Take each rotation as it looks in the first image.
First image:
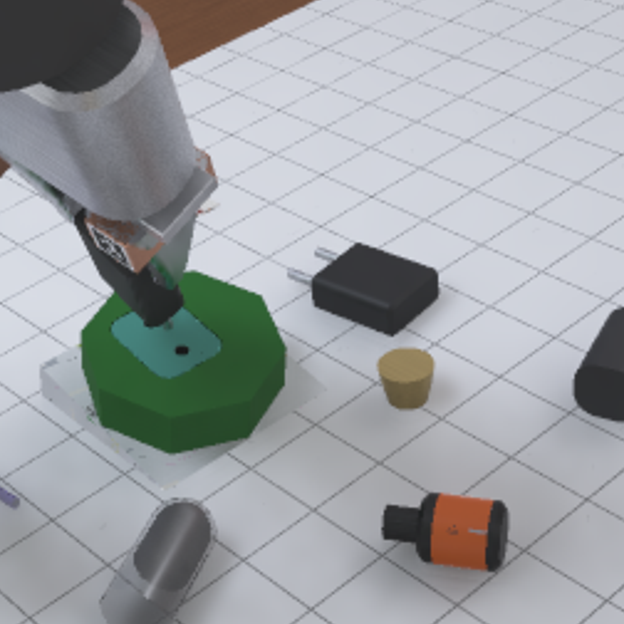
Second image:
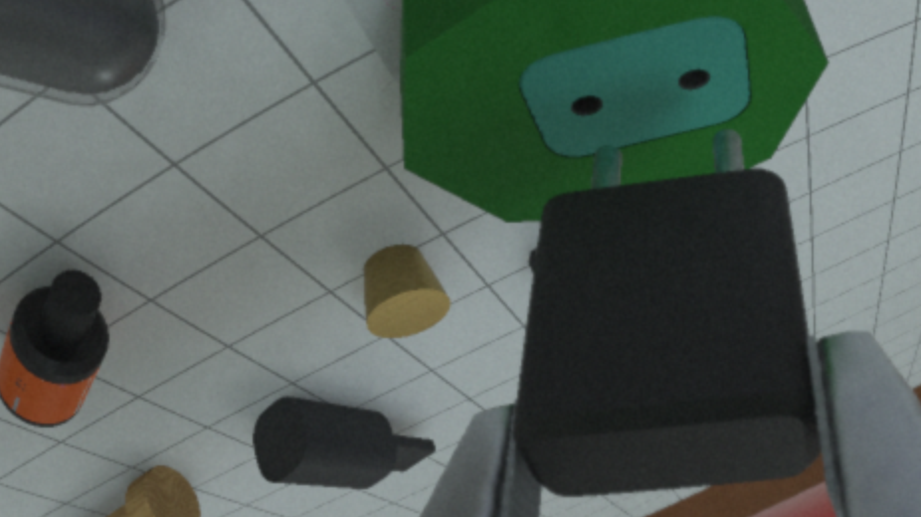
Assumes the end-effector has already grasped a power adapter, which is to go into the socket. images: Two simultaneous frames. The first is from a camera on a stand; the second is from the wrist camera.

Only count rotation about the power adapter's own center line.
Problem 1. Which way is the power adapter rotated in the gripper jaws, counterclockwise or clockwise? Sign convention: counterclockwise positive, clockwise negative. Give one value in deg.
-10
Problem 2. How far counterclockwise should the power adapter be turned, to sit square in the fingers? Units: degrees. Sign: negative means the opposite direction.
10
